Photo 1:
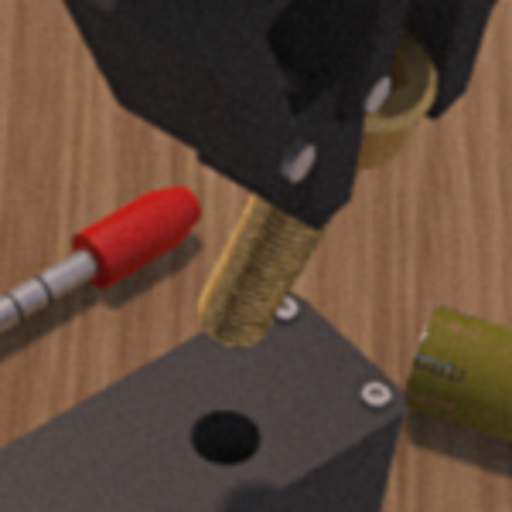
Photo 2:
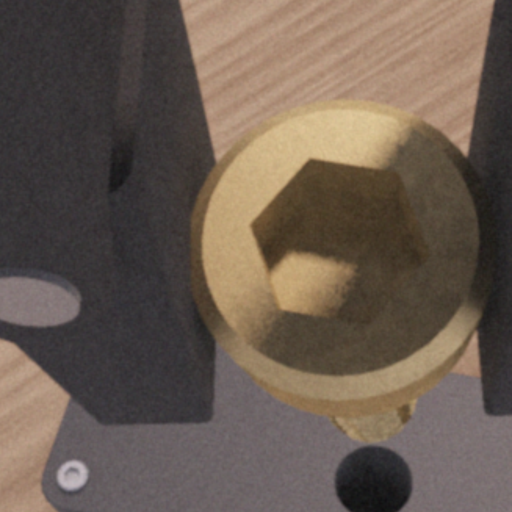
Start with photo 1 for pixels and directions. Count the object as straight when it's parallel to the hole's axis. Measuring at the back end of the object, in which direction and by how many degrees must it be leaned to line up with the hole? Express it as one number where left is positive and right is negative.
+12°
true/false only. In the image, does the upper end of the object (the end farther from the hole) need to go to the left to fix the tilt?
true
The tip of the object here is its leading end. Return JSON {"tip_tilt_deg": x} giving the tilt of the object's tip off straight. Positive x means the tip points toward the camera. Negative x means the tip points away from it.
{"tip_tilt_deg": -11}
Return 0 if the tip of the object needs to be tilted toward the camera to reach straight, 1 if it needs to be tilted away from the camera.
0
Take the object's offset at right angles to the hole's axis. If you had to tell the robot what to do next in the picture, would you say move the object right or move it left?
I'd say move it right.
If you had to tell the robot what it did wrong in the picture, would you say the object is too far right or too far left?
I'd say it's too far left.
